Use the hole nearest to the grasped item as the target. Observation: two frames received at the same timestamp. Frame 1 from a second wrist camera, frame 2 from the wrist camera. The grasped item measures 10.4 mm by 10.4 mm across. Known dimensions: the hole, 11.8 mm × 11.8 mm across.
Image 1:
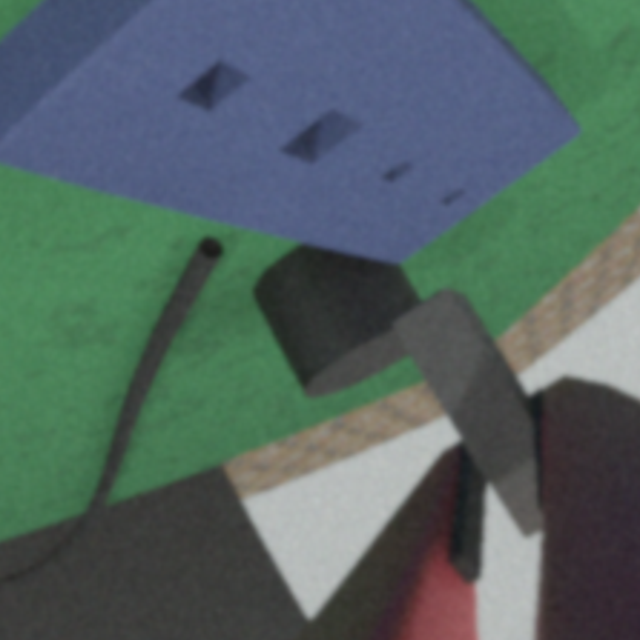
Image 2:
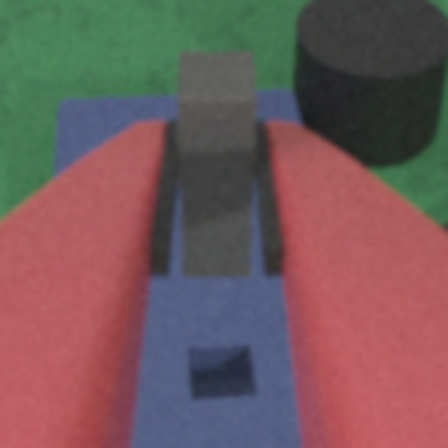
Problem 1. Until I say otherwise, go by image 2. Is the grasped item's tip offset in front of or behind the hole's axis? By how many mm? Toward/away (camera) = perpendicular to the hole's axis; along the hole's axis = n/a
Behind, 0.7 mm
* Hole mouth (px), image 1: [322, 137]
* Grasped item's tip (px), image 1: [428, 306]
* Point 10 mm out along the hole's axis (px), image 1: [349, 185]
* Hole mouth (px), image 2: [221, 371]
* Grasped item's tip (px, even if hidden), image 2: [216, 255]
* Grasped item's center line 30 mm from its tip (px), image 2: [216, 119]
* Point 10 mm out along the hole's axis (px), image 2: [221, 342]
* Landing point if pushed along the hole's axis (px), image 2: [216, 368]
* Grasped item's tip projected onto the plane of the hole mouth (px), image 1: [327, 135]
